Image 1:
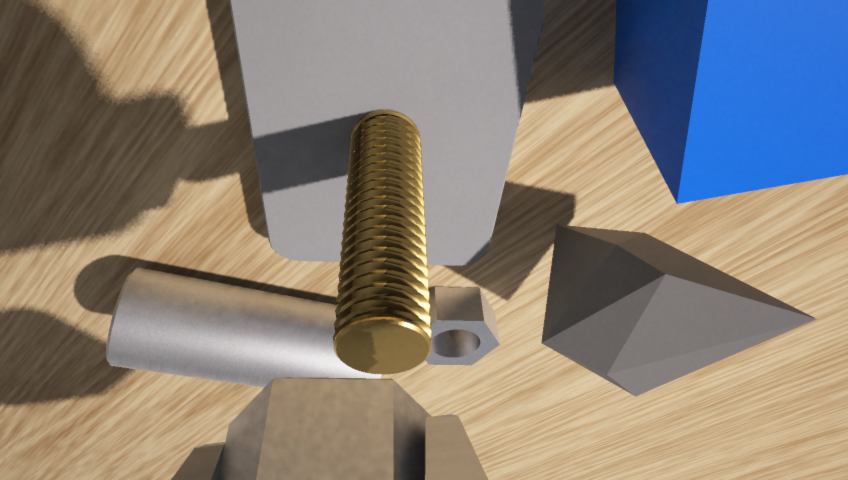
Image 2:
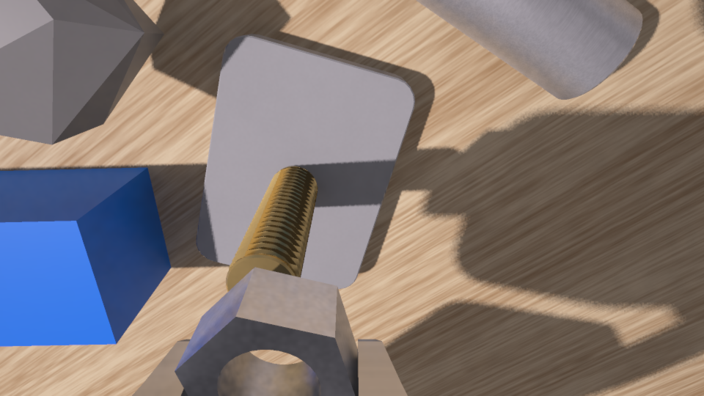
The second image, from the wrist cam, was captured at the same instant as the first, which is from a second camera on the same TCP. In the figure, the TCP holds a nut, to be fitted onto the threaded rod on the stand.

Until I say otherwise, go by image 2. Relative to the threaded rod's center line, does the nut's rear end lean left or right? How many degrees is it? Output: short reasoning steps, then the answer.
Leading end at [281, 331]
10 mm back along its center line: [269, 388]
If it were straight, that would be at [268, 389]
The difference has a component of 0.2 px right
At about 8.43 px/mm, that's 0.2 / 8.43 = 0.0 mm
Its rear end leans asin(0.0 / 10) = 0° that way
Answer: 0°
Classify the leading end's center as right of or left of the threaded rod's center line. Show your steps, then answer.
Leading end at [281, 331], threaded rod at [261, 286]
Gap along the axis ≈ 8.9 mm
Pushed straight on, it lands at [290, 292]
Its miss has a component of 29.4 px right
Scale that way ≈ 6.3 px/mm
Offset = 29.4 / 6.3 = 4.7 mm
Answer: Right
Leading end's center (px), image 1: [337, 422]
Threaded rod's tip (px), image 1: [382, 350]
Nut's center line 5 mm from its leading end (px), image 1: [333, 470]
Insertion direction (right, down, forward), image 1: [-0.04, -0.72, 0.69]
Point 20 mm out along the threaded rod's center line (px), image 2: [227, 390]
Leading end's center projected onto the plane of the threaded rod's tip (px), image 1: [342, 350]
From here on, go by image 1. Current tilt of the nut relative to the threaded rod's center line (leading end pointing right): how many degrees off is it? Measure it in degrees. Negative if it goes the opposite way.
0
